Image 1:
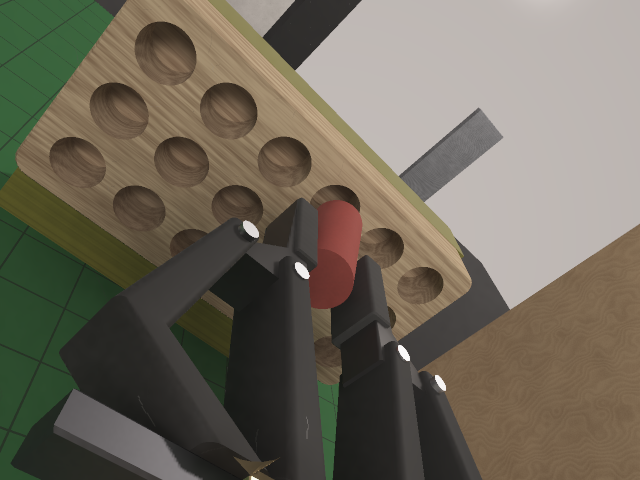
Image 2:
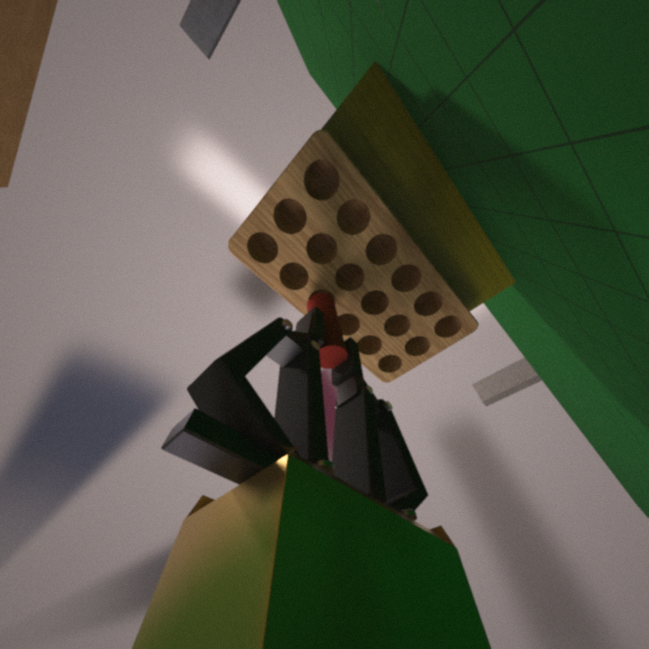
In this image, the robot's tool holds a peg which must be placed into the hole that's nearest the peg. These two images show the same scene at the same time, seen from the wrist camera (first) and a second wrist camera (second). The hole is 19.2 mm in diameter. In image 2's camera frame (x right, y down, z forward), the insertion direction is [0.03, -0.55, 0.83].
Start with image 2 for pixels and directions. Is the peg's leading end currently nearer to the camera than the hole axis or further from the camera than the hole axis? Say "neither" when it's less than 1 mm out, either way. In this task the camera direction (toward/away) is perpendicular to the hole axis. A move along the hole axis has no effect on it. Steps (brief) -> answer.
Image 2: leading end at (320, 304), hole at (321, 302)
Image 1: leading end at (336, 224), hole at (334, 208)
Let g be the gap along the axis, d the offset away from image 2's camera, and s the offset to the right in image 2
s ≈ -0.7 mm
In image 2 it looks 1.7 mm out along the axis: 0.47 g + 0.88 d = 1.7
In image 1 it looks 5.9 mm out along the axis: 0.46 g - 0.87 d - 0.18 s = 5.9
Solving: g = 8.1 mm, d = -2.4 mm
Answer: nearer
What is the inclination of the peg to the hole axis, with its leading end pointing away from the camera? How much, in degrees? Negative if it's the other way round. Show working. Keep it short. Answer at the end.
Leading end at (320, 304)
30 mm back along its center line: (326, 336)
If it were straight, that would be at (318, 330)
The difference has a component of 6.5 px further from the camera
At about 1.45 px/mm, that's 6.5 / 1.45 = 4.5 mm
Its tail end leans asin(4.5 / 30) = 9° that way, so its leading end points nearer to the camera
Answer: -9
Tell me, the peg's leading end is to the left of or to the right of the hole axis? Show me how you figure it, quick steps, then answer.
Leading end at (320, 304), hole at (321, 302)
Gap along the axis ≈ 8.2 mm
Pushed straight in, it lands at (321, 298)
Its miss has a component of 1.0 px to the left
Scale that way ≈ 1.46 px/mm
Offset = 1.0 / 1.46 = 0.7 mm
Answer: left
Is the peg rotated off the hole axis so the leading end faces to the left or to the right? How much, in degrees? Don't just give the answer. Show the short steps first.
Leading end at (320, 304)
30 mm back along its center line: (326, 336)
If it were straight, that would be at (318, 330)
The difference has a component of 8.9 px to the right
At about 1.77 px/mm, that's 8.9 / 1.77 = 5.0 mm
Its tail end leans asin(5.0 / 30) = 10° that way, so its leading end points to the left
Answer: left, 10 degrees
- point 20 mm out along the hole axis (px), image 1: (337, 235)
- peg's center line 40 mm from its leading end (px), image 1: (323, 270)
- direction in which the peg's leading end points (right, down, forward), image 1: [0.13, -0.36, 0.92]
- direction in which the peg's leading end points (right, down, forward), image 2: [-0.12, -0.68, 0.72]
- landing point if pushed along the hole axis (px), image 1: (335, 213)
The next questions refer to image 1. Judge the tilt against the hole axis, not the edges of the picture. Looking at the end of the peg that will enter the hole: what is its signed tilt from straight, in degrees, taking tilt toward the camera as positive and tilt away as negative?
-10°
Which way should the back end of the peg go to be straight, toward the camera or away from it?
Away from the camera, by 10°.
